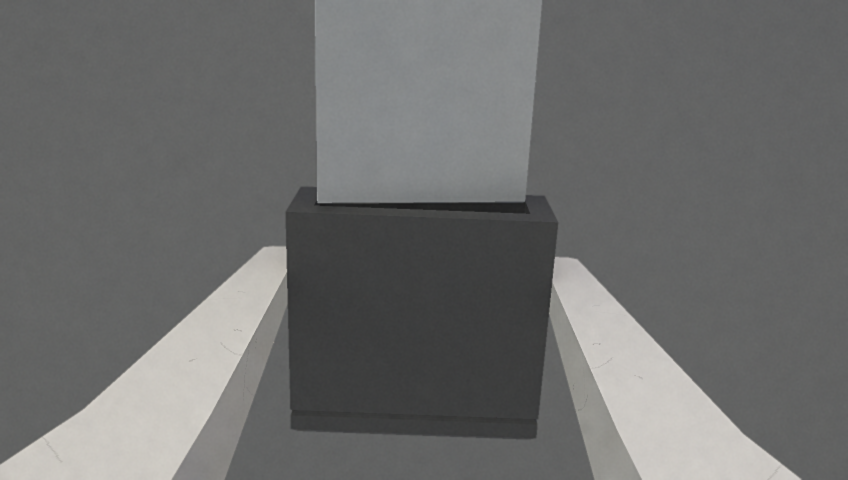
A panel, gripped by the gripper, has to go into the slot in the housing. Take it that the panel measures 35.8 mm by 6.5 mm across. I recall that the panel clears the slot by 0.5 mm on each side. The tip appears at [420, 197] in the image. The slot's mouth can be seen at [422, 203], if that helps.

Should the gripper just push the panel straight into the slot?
No. Turn the panel 9.0° clockwise, as seen from its back end. Then push it straight in.

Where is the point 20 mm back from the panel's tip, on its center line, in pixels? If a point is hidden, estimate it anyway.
[424, 81]

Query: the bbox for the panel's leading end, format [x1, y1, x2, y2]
[316, 192, 524, 203]

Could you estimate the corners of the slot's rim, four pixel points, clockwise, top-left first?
[320, 193], [525, 201], [530, 213], [313, 205]

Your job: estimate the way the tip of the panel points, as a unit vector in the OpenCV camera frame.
[-0.04, 0.94, 0.33]

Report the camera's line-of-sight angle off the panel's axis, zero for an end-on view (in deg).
73.9

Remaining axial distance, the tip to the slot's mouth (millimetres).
0.9 mm

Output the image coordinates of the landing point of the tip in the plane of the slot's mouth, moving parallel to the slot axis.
[420, 203]

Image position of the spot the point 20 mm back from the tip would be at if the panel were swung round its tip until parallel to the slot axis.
[424, 81]

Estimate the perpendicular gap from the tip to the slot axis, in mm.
0.4
